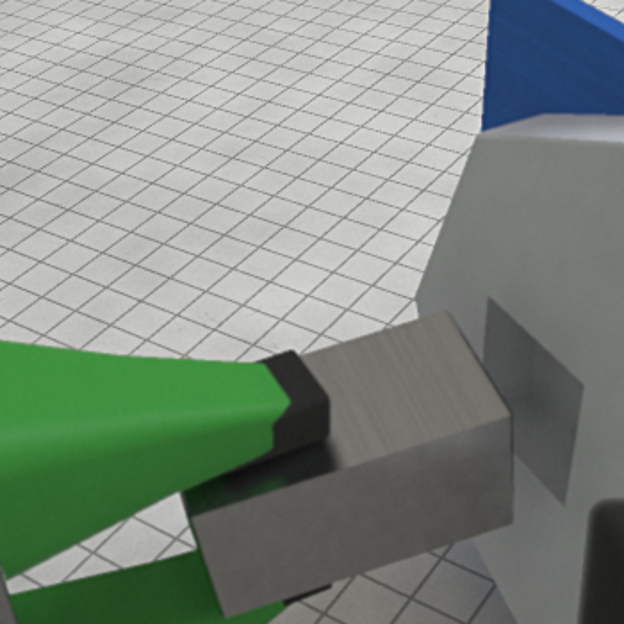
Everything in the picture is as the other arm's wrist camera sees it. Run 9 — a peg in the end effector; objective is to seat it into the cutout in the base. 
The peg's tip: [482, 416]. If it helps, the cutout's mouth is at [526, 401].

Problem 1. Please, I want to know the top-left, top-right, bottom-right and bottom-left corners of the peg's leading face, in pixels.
[451, 314], [513, 414], [514, 517], [457, 417]

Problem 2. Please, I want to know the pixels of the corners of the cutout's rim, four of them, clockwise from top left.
[487, 294], [584, 385], [564, 507], [478, 414]

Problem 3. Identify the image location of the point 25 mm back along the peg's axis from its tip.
[352, 457]

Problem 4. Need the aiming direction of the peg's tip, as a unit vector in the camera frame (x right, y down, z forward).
[0.95, -0.30, 0.08]

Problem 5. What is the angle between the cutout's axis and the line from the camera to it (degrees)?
61.9

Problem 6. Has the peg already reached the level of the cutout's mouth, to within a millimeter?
No

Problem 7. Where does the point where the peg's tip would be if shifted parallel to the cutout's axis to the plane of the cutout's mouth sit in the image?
[525, 400]

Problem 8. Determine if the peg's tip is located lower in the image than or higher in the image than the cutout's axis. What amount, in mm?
0.2 mm higher

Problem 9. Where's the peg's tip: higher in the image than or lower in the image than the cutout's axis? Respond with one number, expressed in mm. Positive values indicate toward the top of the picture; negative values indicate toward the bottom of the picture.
+0.2

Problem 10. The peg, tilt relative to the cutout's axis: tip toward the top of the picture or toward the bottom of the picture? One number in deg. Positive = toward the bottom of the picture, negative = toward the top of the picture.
+2.5

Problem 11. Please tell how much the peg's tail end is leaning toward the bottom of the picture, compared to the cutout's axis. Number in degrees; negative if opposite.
-2.5

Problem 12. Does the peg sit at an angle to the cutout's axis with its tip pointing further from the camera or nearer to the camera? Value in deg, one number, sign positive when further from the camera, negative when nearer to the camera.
-11.5

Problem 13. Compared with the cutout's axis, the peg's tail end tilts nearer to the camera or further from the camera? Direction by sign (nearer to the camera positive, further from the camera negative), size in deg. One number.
-11.5

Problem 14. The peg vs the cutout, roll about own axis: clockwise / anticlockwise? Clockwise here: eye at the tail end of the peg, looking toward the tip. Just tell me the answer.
Clockwise

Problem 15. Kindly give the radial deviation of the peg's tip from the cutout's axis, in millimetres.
0.2
